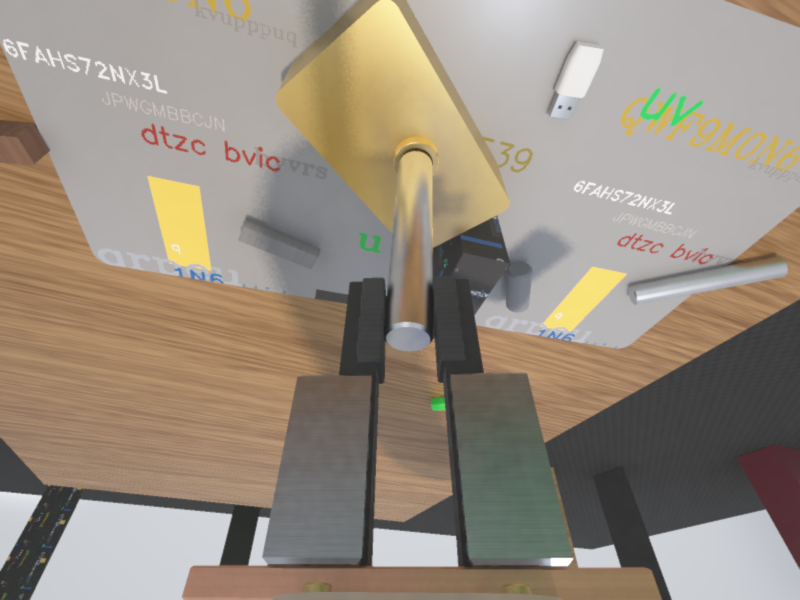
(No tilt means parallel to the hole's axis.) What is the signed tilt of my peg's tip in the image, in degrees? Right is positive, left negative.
3°

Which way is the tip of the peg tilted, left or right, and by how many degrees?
Right, 3 degrees

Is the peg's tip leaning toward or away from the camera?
It's leaning toward the camera.

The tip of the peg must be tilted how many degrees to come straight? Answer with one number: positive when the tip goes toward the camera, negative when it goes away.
-2°

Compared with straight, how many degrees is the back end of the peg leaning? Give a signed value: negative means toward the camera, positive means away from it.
+2°

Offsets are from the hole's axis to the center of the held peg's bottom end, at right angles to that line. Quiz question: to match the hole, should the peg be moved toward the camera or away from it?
Away from it

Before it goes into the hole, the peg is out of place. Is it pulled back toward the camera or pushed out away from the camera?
Pulled back
